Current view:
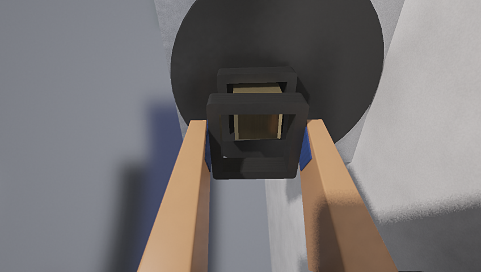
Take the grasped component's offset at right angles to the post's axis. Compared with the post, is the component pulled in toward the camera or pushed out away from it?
Pushed out

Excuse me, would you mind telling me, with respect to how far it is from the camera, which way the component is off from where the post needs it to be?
Too far from the camera

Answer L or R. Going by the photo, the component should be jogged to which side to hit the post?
R

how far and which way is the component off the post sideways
3 mm left

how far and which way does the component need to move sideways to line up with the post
3 mm right
